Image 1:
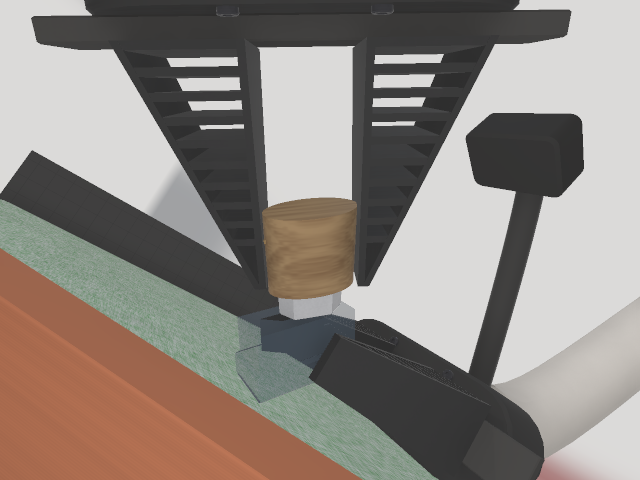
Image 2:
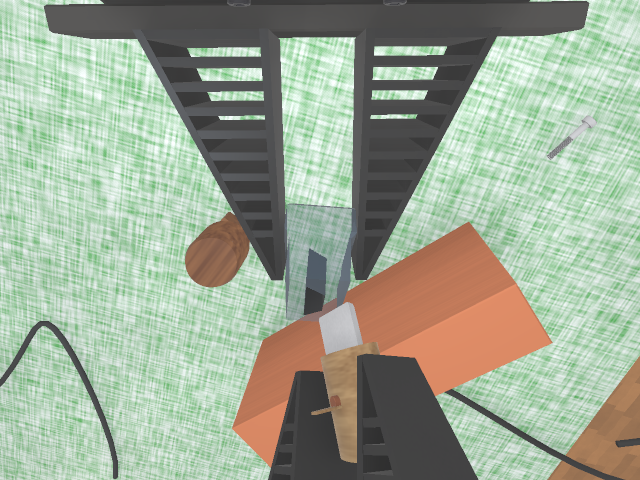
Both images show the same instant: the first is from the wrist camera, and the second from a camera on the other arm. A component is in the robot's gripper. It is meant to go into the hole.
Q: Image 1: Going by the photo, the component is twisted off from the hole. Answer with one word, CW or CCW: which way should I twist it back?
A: CCW
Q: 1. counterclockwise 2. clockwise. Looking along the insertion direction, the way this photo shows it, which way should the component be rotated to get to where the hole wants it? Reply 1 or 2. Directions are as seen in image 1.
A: 1
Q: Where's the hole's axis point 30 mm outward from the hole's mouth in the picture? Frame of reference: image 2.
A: (308, 404)
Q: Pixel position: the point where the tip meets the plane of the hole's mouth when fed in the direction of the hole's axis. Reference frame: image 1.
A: (312, 319)
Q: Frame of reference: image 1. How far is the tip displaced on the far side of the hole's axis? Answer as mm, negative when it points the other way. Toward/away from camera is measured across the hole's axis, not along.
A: -5.6
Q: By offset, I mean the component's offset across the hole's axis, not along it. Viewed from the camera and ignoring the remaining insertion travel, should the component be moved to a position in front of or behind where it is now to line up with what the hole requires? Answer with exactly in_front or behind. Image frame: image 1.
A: behind
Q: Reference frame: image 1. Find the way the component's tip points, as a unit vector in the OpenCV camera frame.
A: [0.00, 0.84, 0.54]
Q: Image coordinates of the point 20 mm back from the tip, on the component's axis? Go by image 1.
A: (311, 266)
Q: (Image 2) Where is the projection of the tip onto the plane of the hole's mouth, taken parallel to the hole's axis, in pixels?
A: (338, 302)
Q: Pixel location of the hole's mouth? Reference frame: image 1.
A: (297, 312)
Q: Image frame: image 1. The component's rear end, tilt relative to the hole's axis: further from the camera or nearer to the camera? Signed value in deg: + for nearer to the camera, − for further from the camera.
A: 17
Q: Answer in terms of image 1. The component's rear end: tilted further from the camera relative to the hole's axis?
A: No
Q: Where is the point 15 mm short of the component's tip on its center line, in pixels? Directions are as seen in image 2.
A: (349, 358)
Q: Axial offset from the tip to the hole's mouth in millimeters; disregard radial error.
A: 2.3 mm
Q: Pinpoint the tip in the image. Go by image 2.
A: (337, 309)
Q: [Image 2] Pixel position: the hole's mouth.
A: (314, 303)
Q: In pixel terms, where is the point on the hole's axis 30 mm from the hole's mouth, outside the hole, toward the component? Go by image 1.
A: (294, 232)
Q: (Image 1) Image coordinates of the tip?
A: (311, 313)
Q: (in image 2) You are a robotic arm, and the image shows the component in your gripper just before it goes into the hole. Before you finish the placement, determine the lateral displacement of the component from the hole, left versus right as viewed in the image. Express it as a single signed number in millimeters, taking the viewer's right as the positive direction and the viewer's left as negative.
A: +7.5 mm
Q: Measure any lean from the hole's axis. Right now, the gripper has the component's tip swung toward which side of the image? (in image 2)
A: Left
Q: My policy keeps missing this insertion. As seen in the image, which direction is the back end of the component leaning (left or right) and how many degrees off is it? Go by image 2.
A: Right, 15 degrees
